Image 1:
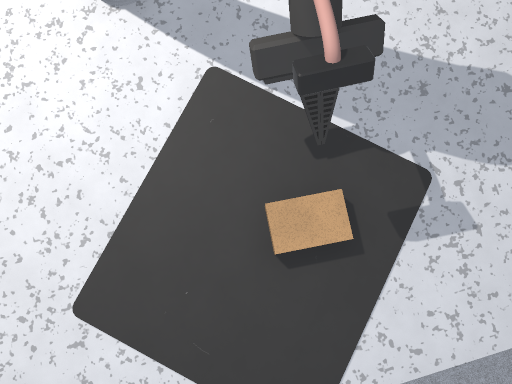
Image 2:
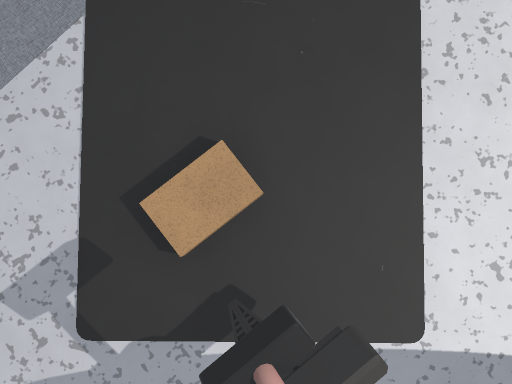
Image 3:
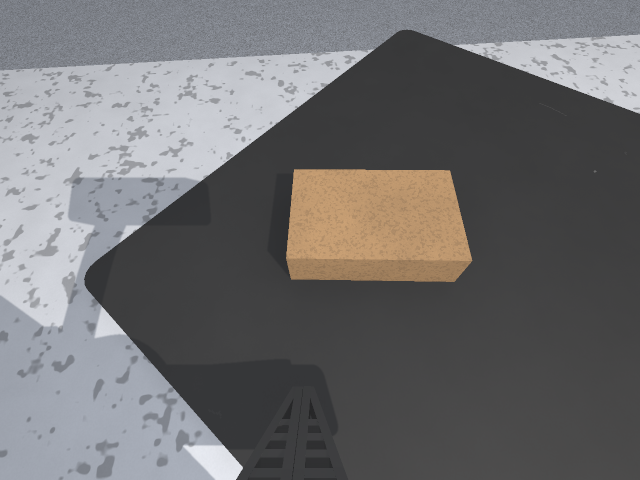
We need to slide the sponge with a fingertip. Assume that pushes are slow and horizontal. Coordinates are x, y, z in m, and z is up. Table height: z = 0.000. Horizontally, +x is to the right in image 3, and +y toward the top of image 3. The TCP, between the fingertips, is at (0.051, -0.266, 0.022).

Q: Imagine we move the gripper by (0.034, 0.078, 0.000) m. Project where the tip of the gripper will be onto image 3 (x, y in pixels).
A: (368, 240)

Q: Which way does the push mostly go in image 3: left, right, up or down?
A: up

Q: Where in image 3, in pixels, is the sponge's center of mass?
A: (371, 223)

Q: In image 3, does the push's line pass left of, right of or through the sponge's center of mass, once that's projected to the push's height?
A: Through it

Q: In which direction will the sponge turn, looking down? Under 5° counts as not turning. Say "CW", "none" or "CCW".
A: none
